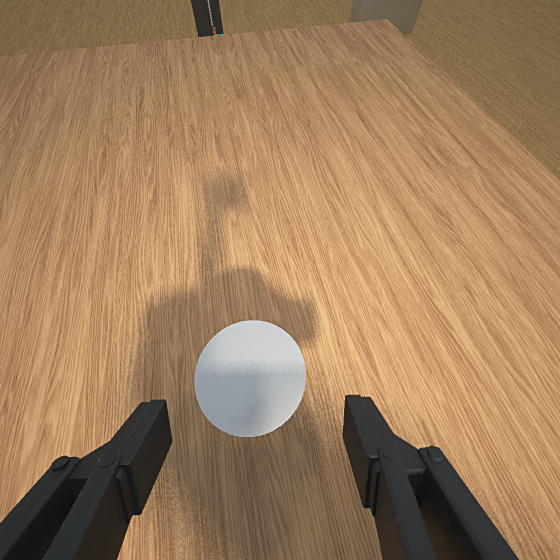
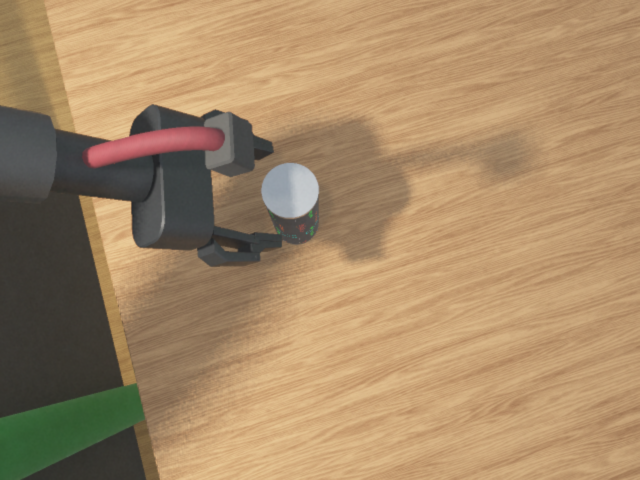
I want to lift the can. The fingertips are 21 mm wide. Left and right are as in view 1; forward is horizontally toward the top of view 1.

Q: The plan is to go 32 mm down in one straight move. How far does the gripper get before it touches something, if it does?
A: All the way
